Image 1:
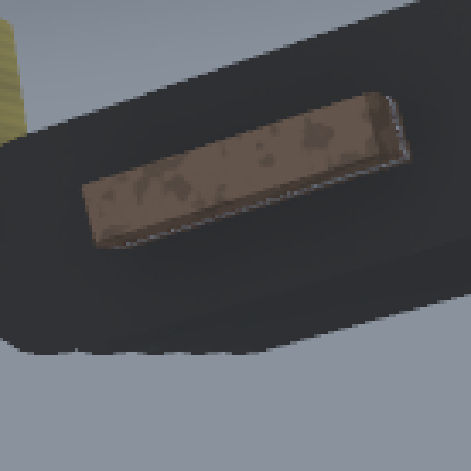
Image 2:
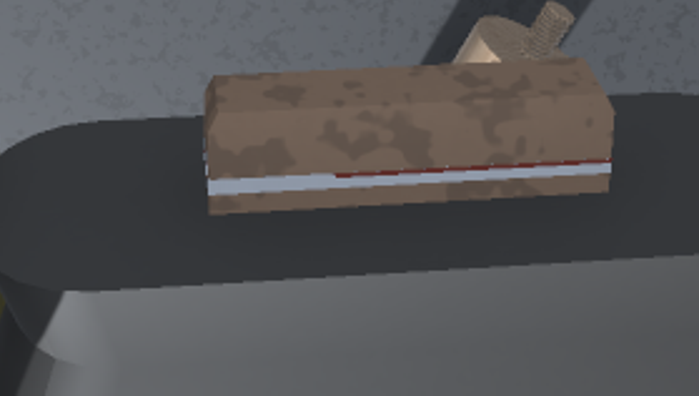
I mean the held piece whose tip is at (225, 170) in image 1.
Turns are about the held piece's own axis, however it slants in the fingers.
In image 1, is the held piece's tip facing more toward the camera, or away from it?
toward

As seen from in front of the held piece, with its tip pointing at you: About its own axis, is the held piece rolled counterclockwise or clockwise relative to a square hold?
counterclockwise

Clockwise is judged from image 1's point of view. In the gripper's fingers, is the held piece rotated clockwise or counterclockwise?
counterclockwise

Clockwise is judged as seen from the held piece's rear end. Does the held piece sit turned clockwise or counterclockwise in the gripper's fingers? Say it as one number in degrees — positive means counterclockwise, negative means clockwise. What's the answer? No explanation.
-5.7

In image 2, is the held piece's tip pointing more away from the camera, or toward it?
toward
